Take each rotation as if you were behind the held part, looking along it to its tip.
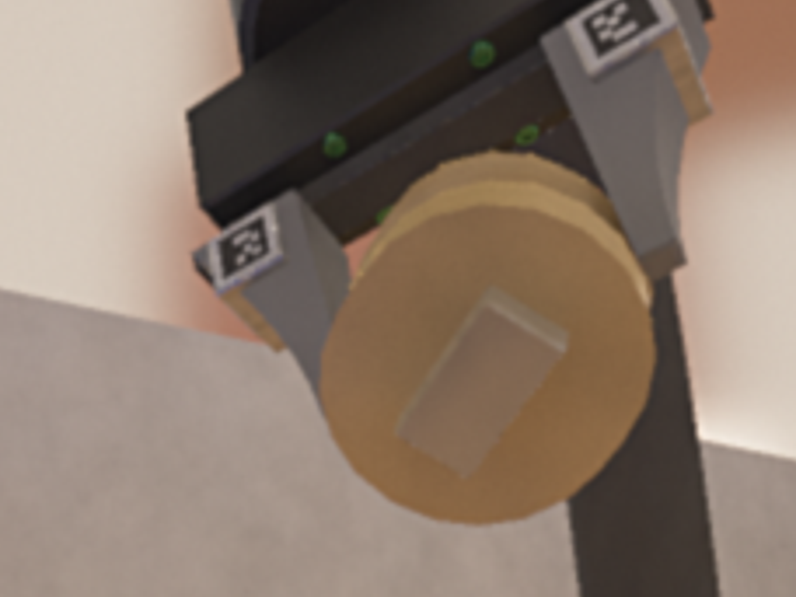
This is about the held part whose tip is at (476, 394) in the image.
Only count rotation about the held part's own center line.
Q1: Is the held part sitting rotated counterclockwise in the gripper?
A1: no
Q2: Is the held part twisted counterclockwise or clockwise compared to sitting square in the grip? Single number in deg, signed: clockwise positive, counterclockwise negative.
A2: 29.2
